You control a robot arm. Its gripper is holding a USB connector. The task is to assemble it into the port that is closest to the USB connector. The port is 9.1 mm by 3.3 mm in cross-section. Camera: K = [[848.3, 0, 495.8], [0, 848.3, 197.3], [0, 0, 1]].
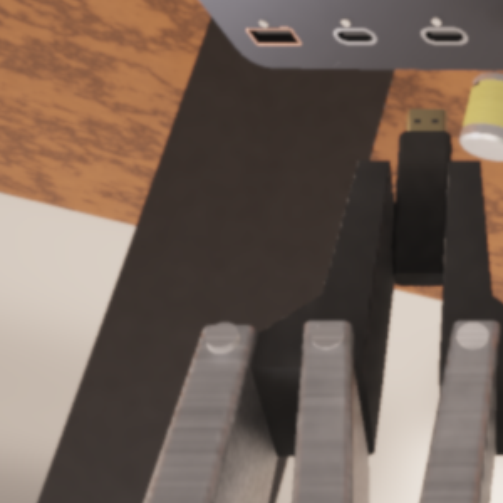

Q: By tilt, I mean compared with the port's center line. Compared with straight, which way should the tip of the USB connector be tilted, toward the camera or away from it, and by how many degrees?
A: Toward the camera, 5°
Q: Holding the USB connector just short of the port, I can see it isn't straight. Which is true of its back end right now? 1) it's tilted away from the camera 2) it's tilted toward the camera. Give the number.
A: 2
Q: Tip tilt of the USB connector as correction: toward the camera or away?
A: As correction, the tip should be tilted 5° toward the camera.
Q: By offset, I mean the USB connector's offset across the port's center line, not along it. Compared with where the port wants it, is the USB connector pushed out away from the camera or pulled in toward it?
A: Pushed out
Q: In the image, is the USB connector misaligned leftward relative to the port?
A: No
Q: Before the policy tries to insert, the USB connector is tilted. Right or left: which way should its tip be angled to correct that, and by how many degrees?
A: Right, 16 degrees
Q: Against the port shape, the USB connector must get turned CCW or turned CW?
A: CCW
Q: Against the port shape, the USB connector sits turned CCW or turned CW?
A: CW
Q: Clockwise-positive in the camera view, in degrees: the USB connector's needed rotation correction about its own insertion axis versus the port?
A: -19°
